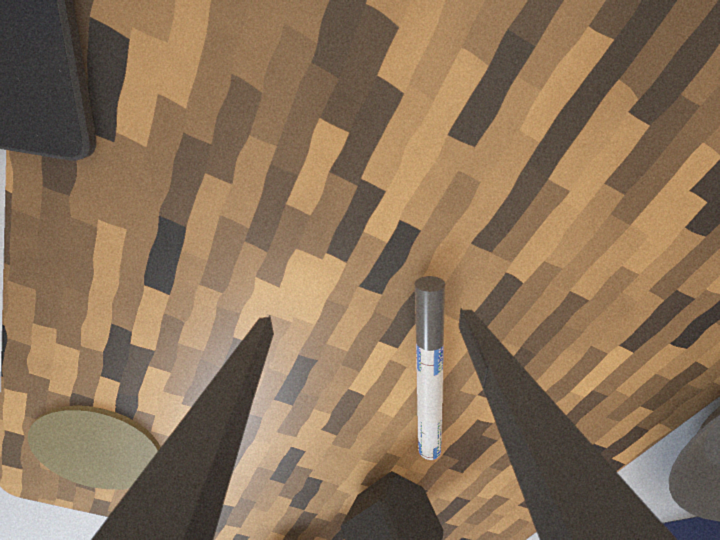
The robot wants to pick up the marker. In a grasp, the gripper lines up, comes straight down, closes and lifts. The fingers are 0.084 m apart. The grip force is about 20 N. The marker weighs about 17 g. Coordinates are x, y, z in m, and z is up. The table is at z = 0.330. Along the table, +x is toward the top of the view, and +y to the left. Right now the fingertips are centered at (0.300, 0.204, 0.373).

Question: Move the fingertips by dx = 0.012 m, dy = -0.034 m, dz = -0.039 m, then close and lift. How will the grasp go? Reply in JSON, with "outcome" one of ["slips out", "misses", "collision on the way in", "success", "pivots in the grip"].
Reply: {"outcome": "misses"}
